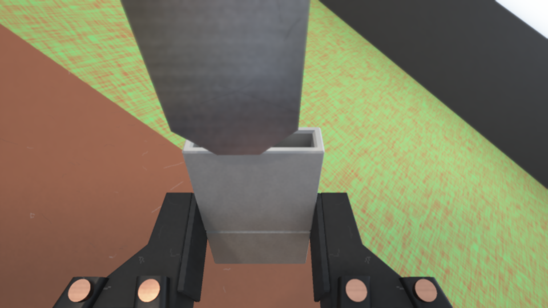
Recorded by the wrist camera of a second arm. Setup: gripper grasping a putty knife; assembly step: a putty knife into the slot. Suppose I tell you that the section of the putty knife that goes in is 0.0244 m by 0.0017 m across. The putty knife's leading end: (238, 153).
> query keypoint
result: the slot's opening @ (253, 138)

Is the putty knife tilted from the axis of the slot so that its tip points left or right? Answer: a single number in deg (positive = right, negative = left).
1
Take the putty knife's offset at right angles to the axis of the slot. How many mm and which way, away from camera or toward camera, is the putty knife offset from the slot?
5.6 mm toward the camera.
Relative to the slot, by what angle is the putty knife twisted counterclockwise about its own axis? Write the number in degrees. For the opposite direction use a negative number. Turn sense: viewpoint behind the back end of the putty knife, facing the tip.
1
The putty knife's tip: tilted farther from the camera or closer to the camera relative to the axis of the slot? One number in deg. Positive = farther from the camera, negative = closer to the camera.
7
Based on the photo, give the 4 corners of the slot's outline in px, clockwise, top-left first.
(196, 131), (312, 131), (314, 145), (192, 145)
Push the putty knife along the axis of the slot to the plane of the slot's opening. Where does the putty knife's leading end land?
(239, 156)
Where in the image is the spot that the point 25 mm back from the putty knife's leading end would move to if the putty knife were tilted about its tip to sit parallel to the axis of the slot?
(225, 38)
